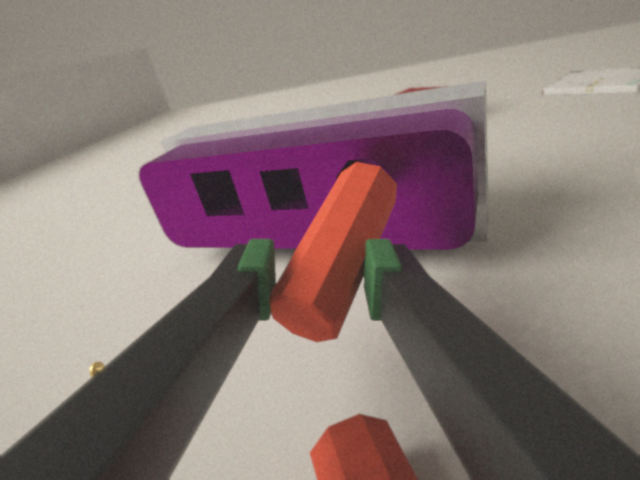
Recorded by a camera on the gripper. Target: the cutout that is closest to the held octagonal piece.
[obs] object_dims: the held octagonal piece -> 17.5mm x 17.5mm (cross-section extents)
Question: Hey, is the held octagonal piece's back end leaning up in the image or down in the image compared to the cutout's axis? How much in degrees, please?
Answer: Down, 15 deg

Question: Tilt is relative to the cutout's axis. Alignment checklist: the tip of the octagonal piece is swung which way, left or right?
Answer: right

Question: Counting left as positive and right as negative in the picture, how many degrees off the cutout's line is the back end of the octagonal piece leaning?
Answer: 3°

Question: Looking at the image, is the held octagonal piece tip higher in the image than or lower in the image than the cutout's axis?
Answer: Higher
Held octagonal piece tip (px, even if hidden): (369, 185)
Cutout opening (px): (363, 185)
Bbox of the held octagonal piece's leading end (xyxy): [344, 163, 395, 206]
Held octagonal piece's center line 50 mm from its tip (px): (301, 320)
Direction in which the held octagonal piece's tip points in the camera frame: [0.39, -0.71, 0.58]
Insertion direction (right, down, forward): [0.35, -0.52, 0.78]
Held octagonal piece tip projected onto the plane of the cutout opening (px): (377, 172)
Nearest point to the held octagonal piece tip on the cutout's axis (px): (354, 198)
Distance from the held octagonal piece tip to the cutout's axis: 6.9 mm
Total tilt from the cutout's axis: 16 deg
